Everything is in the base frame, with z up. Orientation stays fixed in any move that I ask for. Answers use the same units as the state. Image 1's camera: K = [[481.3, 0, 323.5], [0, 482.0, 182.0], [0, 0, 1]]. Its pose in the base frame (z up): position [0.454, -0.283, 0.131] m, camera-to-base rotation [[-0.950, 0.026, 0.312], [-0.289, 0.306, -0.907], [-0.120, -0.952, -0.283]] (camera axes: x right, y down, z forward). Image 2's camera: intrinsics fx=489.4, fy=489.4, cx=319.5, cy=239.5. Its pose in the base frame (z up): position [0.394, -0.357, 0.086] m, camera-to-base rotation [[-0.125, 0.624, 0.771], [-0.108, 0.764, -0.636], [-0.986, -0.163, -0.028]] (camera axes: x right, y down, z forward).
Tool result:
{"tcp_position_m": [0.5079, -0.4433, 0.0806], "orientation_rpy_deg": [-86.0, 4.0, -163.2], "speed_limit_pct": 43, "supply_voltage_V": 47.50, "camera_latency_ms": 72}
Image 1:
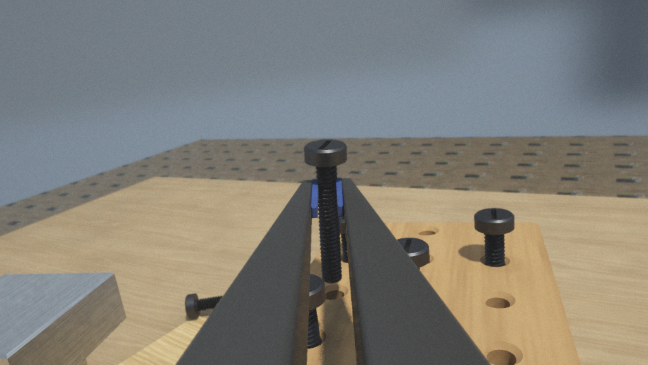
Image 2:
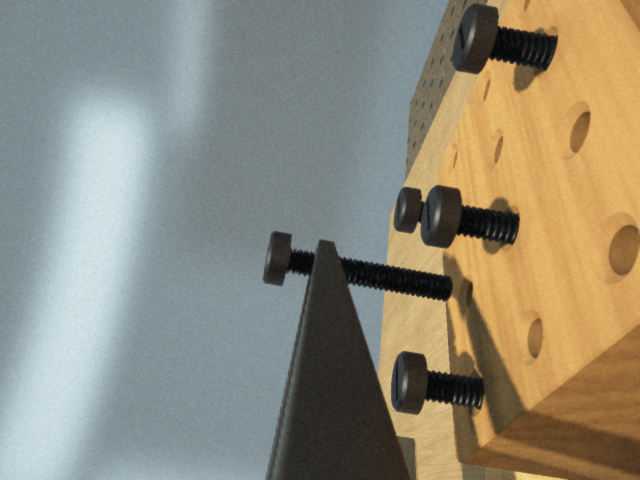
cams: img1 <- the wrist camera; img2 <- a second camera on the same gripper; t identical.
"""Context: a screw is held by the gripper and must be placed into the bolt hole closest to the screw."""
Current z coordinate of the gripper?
0.0806 m
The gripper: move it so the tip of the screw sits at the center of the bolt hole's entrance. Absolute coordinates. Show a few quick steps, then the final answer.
Now at [0.5079, -0.4433, 0.0806]
Move by [-0.0003, 0.0010, -0.0052]
x: 0.5079 - 0.0003 = 0.5076
y: -0.4433 + 0.0010 = -0.4423
z: 0.0806 - 0.0052 = 0.0754
So: [0.5076, -0.4423, 0.0754]
